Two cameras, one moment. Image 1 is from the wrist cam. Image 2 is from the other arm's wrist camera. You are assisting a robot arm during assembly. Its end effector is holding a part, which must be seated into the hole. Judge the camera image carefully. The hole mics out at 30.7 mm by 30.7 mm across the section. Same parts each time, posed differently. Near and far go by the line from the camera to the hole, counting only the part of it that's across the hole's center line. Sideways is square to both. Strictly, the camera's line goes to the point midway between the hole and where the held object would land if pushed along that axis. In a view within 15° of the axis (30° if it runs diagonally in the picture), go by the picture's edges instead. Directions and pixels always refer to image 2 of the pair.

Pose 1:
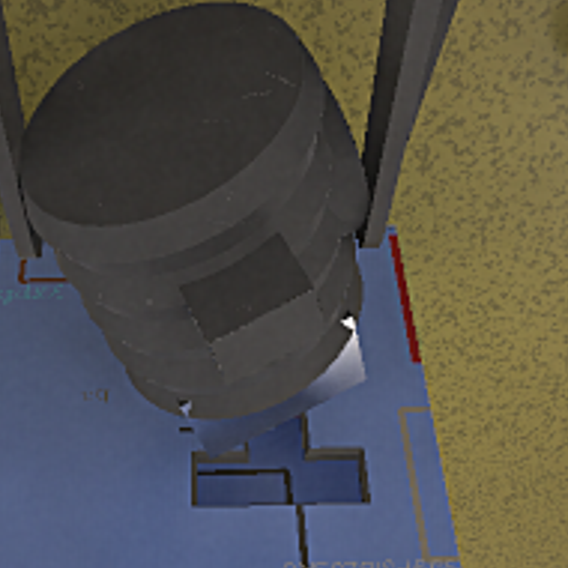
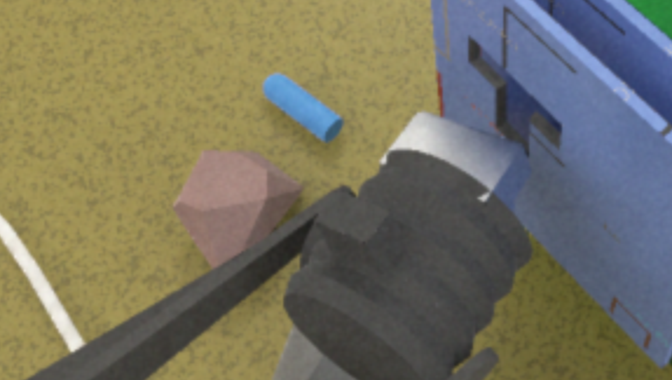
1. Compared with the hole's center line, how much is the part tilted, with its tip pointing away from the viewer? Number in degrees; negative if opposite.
10

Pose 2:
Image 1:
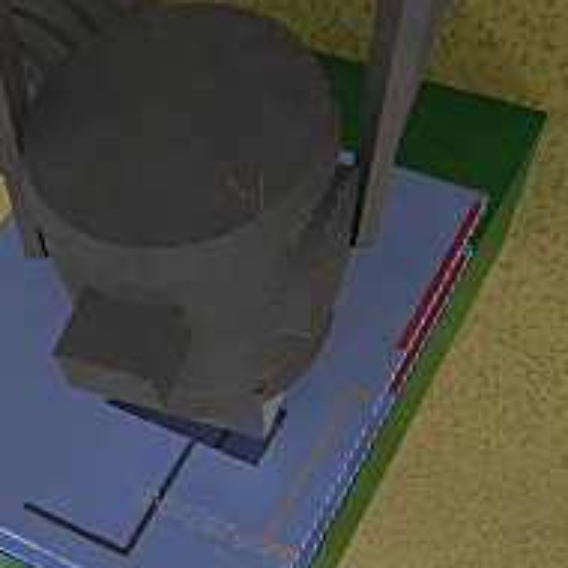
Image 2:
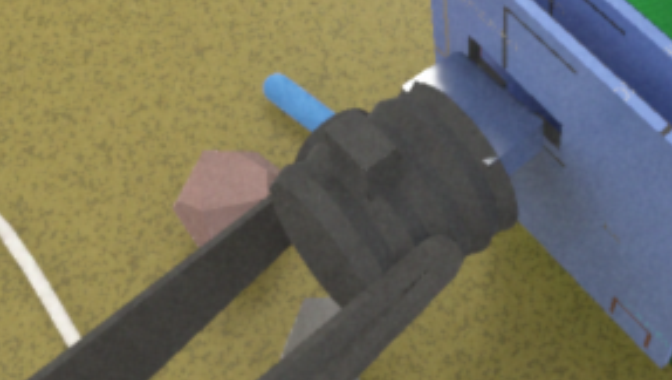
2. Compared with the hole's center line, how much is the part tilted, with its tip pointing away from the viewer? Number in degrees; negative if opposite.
4

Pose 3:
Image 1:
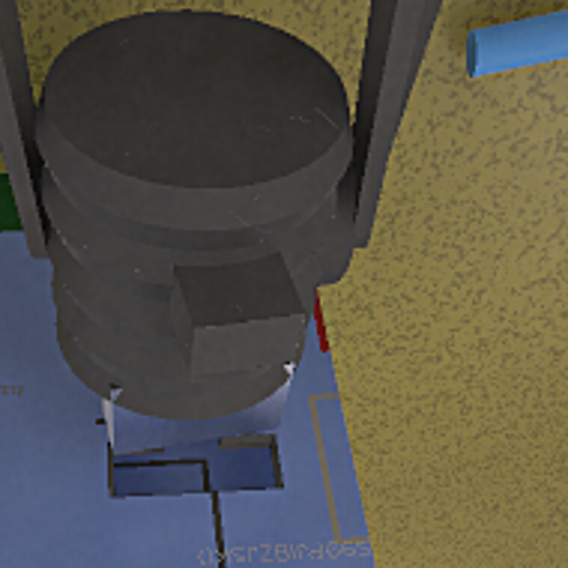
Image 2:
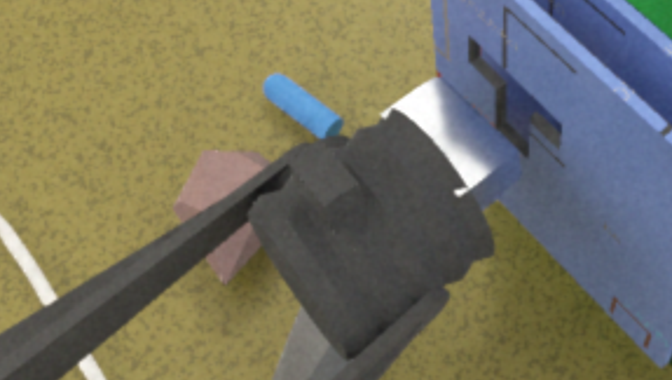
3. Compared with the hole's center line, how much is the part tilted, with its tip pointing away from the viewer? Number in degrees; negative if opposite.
-1

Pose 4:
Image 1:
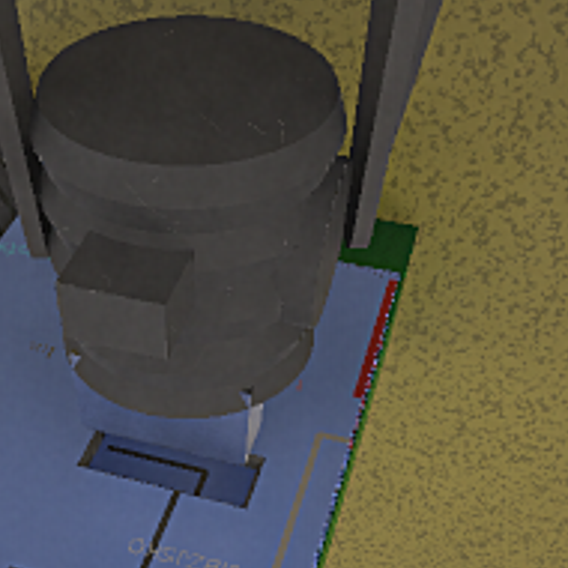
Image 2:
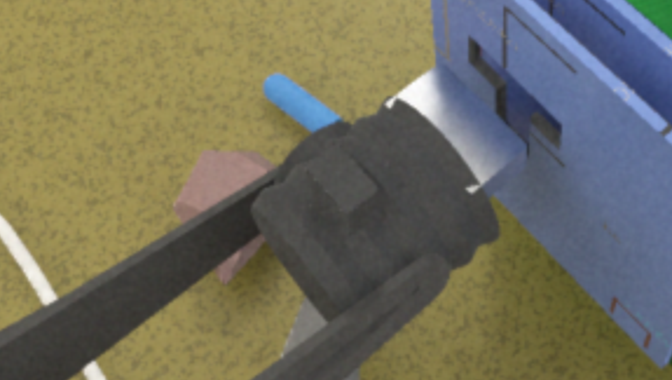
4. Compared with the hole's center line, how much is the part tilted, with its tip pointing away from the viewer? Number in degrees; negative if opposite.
0
